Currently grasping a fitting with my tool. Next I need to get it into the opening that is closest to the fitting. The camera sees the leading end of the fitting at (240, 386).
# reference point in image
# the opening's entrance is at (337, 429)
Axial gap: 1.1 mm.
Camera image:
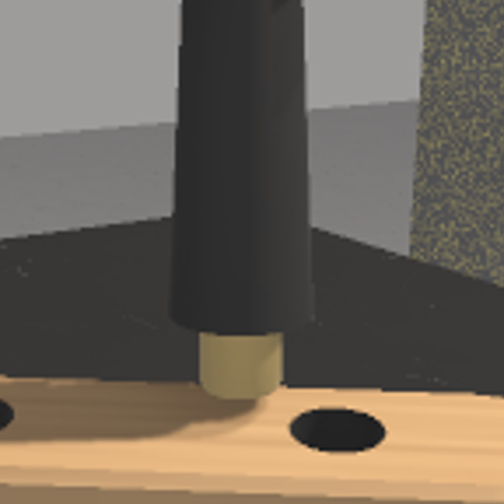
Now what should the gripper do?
Tilt the fitting's rear end 5 degrees towards the camera, pivoting on its tip. Shift the fitting 6.8 mm right and 3.7 mm towards the camera. Then push it straight in.
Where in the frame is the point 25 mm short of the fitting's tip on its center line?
(242, 27)
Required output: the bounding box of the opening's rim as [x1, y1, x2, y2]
[289, 407, 385, 453]
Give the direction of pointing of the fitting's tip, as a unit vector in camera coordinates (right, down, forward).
[0.00, 0.96, 0.29]
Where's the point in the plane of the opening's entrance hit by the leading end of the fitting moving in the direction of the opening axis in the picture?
(239, 400)
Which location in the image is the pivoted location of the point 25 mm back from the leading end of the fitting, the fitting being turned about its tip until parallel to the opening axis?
(250, 34)
